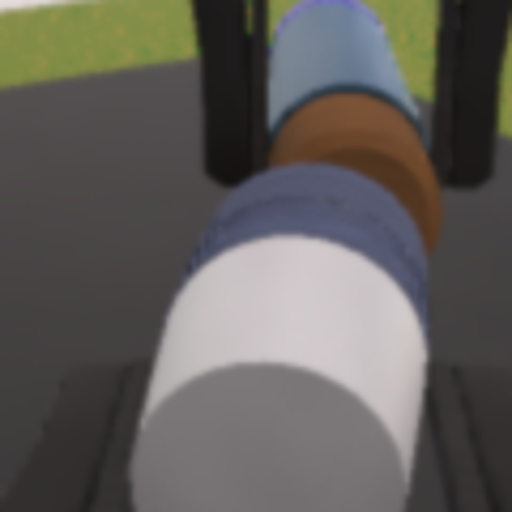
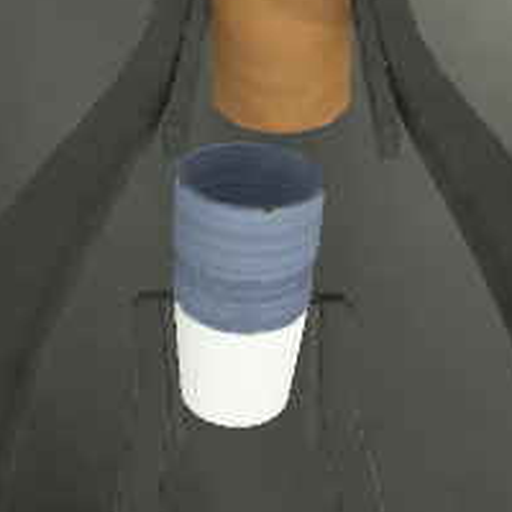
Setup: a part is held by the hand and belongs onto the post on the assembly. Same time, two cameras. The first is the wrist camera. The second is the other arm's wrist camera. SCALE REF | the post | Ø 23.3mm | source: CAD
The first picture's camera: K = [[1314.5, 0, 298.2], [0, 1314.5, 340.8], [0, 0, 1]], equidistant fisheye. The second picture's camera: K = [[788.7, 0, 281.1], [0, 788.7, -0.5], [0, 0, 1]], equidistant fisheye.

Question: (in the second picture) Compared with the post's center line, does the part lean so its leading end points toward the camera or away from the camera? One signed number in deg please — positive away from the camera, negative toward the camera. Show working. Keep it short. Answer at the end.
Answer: Leading end at (250, 173)
50 mm back along its center line: (235, 377)
If it were straight, that would be at (254, 377)
The difference has a component of 0.4 px toward the camera
At about 3.04 px/mm, that's 0.4 / 3.04 = 0.1 mm
Its back end leans asin(0.1 / 50) = 0° that way
Answer: 0
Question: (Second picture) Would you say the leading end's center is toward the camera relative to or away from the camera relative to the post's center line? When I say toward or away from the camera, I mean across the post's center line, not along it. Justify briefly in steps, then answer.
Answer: The second picture: leading end at (250, 173), post at (281, 110)
The first picture: leading end at (312, 274), post at (354, 219)
Let g be the gap along the axis, d the offset away from the second picture's camera, and s the offset to the right in the second picture
s ≈ -5.6 mm
In the second picture it looks 11.7 mm out along the axis: 0.92 g - 0.38 d - 0.01 s = 11.7
In the first picture it looks 5.8 mm out along the axis: 0.3 g + 0.94 d + 0.17 s = 5.8
Solving: g = 13.8 mm, d = 2.8 mm
Answer: Away
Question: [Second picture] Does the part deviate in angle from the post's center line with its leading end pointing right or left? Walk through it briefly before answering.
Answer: Leading end at (250, 173)
50 mm back along its center line: (235, 377)
If it were straight, that would be at (254, 377)
The difference has a component of 19.2 px left
At about 4.72 px/mm, that's 19.2 / 4.72 = 4.1 mm
Its back end leans asin(4.1 / 50) = 5° that way, so its leading end points right
Answer: Right
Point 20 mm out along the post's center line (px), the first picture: (362, 270)
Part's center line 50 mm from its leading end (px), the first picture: (271, 468)
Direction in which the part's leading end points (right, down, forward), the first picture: [0.08, -0.37, 0.92]
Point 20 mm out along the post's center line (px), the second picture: (281, 210)
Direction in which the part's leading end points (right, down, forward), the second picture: [0.08, -0.97, -0.25]
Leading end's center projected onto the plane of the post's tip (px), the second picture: (249, 104)
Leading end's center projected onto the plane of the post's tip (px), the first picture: (310, 239)
